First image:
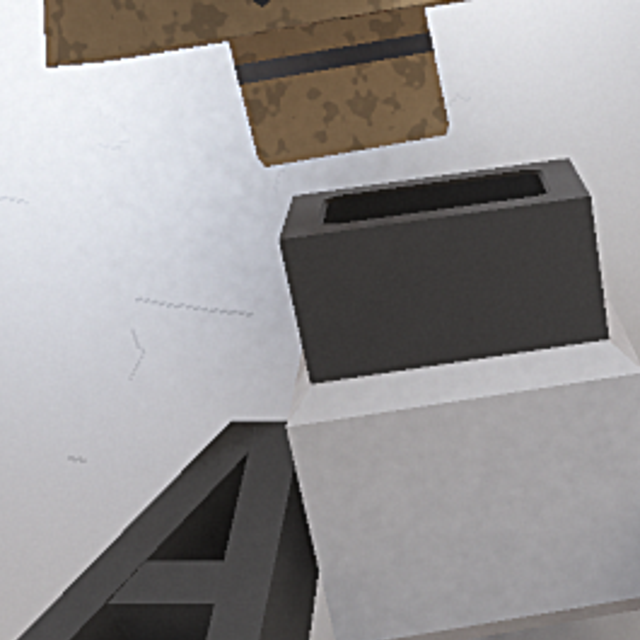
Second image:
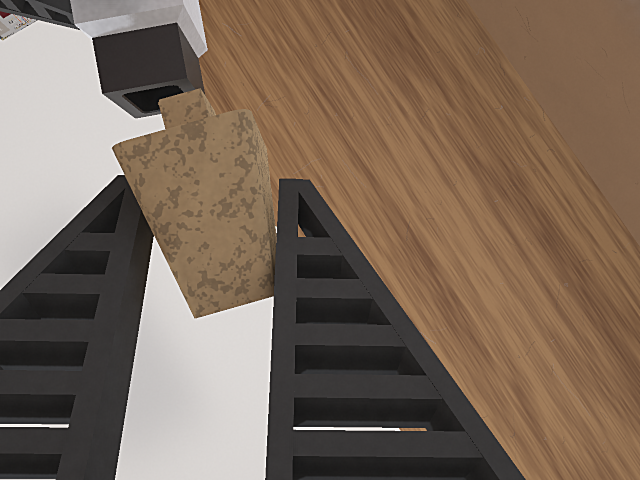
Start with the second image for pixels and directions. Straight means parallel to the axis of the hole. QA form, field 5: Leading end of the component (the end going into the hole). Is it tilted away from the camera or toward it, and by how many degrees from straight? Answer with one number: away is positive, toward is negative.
3.2°

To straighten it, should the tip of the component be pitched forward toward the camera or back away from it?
The tip should be pitched forward toward the camera.

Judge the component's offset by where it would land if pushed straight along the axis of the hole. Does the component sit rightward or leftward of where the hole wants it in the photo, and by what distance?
Rightward, 3.8 mm

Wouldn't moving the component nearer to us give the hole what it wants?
No

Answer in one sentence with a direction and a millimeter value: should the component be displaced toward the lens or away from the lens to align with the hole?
It should be displaced 4.5 mm away from the lens.

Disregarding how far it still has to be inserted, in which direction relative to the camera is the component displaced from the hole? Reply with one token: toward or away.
toward

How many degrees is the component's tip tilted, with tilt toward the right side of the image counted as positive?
-4.7°

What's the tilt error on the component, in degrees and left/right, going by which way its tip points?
4.7° left

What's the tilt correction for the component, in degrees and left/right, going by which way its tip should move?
4.7° right
